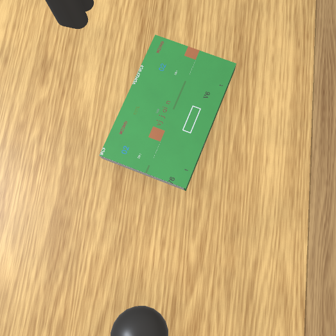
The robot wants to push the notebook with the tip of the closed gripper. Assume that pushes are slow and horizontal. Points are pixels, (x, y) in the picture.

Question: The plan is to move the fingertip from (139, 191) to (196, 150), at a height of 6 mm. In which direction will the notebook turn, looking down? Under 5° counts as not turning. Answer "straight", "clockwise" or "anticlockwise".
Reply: anticlockwise
